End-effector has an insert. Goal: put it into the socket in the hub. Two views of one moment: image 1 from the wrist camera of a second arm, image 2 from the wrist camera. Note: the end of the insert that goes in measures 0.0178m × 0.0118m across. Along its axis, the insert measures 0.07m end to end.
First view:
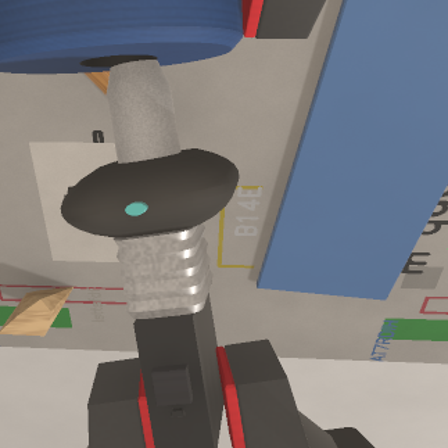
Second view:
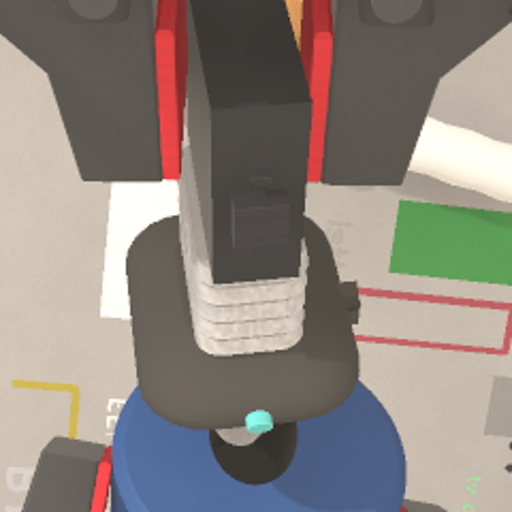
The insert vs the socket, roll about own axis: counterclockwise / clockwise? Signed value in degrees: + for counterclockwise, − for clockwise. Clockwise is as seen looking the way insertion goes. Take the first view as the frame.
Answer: 8
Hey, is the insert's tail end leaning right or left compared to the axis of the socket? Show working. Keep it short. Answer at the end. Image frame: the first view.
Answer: Tip at [134, 64]
50 mm back along its center line: [177, 324]
If it were straight, that would be at [151, 327]
The difference has a component of 26.0 px right
At about 5.23 px/mm, that's 26.0 / 5.23 = 5.0 mm
Its tail end leans asin(5.0 / 50) = 6° that way, so its tip points left
Answer: right
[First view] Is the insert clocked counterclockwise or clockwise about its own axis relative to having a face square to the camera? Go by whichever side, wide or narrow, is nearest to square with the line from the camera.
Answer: counterclockwise
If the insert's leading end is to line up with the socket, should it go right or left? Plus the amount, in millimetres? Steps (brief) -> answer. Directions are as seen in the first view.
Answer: Tip at [134, 64], socket at [118, 61]
Gap along the axis ≈ 0.5 mm
Pushed straight in, it lands at [133, 61]
Its miss has a component of 15.3 px right
Scale that way ≈ 5.44 px/mm
Offset = 15.3 / 5.44 = 2.8 mm
Answer: 2.8 mm left
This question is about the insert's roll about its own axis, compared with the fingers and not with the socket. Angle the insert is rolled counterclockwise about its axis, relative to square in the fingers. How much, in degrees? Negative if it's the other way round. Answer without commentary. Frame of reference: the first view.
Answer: 8
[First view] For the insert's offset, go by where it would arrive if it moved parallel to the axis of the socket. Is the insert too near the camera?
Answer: No
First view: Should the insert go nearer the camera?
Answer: Yes
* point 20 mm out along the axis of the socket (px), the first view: [126, 170]
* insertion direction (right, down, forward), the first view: [-0.07, -0.99, -0.08]
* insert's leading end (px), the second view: [237, 412]
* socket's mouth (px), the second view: [253, 431]
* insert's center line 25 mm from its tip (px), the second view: [238, 306]
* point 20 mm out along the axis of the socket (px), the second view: [269, 351]
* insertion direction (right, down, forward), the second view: [-0.10, 0.58, 0.81]
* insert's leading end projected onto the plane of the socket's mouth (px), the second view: [236, 414]
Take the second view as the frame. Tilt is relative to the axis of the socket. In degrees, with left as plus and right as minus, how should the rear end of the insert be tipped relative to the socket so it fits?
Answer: -6°
